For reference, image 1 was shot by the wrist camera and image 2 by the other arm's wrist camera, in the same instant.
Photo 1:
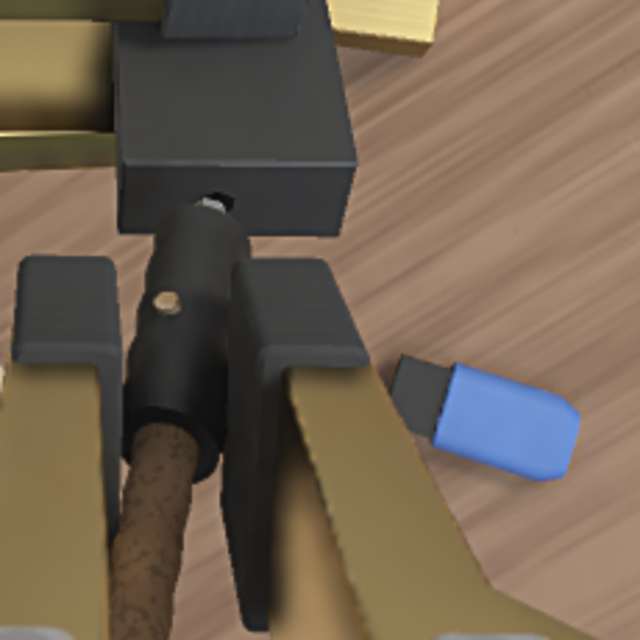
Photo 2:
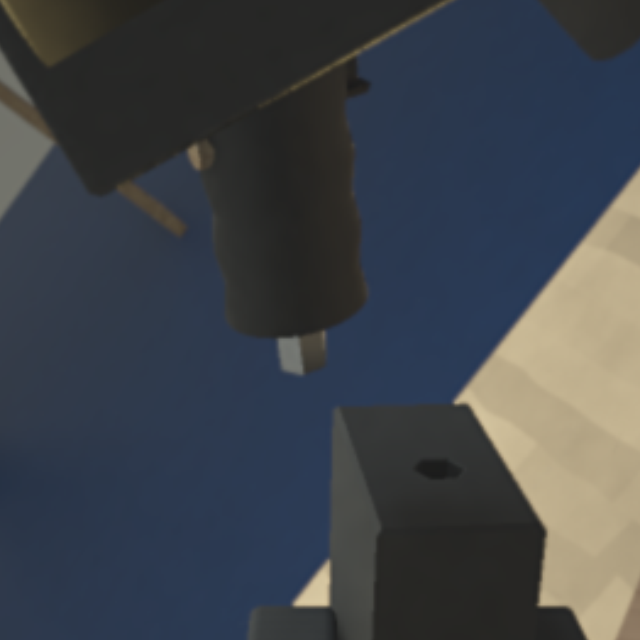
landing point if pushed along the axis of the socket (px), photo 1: (202, 134)
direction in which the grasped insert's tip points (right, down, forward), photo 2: [0.11, 0.78, 0.61]
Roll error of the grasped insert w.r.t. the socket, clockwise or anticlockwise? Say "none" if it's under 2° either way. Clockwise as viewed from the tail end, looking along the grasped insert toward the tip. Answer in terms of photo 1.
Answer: anticlockwise
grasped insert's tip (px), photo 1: (209, 211)
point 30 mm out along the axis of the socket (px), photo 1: (237, 436)
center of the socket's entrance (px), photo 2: (439, 468)
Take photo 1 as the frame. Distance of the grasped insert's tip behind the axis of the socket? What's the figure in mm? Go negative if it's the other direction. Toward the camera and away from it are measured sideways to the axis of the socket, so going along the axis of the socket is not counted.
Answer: -12.3
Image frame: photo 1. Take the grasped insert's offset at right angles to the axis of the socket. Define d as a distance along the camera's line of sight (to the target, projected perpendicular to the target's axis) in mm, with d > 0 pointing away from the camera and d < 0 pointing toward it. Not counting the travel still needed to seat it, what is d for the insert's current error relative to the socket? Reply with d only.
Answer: -12.3
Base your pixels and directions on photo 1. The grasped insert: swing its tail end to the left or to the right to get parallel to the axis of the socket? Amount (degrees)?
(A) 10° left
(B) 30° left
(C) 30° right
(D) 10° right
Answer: D
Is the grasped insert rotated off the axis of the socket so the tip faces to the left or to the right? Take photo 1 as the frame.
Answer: right
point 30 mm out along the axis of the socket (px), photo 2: (463, 106)
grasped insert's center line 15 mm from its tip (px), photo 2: (280, 184)
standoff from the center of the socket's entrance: 10.9 mm
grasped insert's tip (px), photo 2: (304, 362)
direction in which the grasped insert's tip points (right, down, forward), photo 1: [0.21, -0.59, 0.78]
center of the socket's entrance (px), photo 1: (215, 204)
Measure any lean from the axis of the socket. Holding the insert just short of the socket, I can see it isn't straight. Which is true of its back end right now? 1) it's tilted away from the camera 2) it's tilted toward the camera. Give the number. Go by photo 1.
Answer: 2
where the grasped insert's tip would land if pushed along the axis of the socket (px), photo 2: (303, 486)
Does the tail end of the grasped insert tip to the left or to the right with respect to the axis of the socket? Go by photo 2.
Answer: left
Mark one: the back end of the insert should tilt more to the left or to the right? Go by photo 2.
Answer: right
